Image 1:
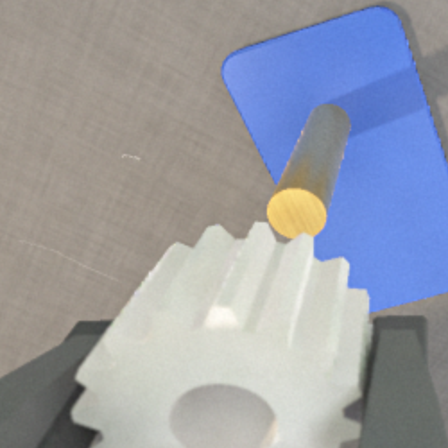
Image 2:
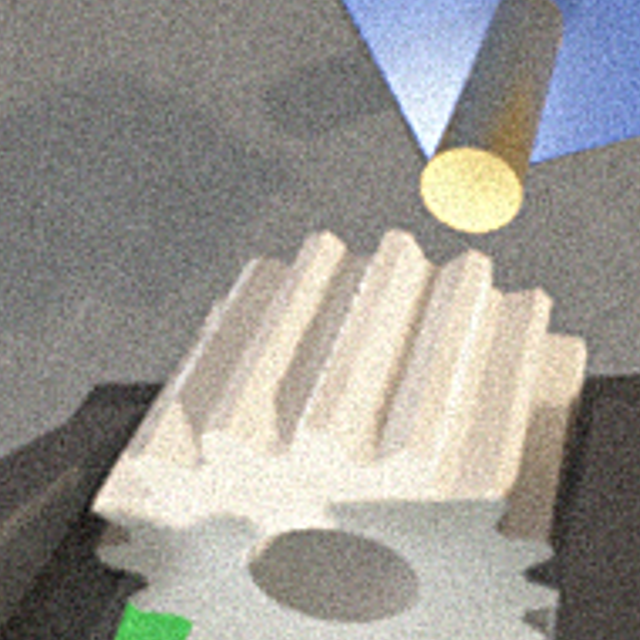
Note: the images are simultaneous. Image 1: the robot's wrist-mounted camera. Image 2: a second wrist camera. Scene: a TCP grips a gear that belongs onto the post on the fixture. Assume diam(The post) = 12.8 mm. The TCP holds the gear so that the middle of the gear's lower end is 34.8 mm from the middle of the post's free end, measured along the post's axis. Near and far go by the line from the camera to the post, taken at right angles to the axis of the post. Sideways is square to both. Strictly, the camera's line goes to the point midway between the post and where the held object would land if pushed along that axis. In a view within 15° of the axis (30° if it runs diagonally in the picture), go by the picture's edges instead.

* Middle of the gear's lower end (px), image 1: x=260, y=321
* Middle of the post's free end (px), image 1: x=297, y=214
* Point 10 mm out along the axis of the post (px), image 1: x=288, y=239
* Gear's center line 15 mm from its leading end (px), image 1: x=237, y=384
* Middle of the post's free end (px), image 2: x=471, y=190
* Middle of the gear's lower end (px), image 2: x=405, y=374
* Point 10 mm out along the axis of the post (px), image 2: x=456, y=235
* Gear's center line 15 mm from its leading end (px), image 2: x=361, y=501
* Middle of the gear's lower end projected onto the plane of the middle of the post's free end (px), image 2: x=471, y=187
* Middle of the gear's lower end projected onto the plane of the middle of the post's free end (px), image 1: x=297, y=216

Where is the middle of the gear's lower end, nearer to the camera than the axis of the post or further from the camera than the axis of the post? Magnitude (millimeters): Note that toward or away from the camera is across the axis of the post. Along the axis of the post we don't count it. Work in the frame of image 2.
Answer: Nearer, 0.5 mm

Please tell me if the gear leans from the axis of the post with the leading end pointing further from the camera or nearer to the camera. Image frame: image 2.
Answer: Nearer
